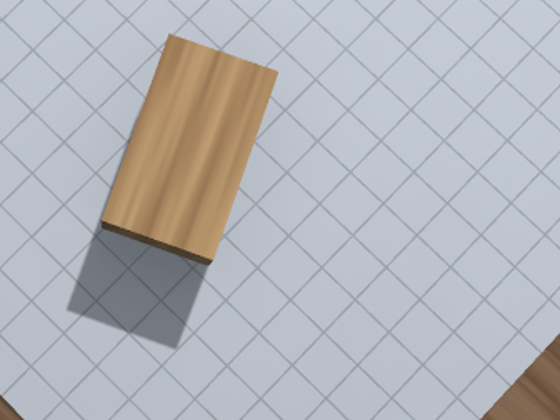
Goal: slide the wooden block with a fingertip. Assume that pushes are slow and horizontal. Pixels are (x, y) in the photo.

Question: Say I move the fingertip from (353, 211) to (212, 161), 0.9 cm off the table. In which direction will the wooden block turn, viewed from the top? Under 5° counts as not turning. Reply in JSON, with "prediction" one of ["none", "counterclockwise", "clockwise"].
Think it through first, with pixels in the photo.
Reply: In the photo, it goes mostly left.
The center of mass is at (188, 150).
The push's line passes through the center of mass.
Pushing left, through the center of mass, slides it with almost no turn.
Answer: {"prediction": "none"}
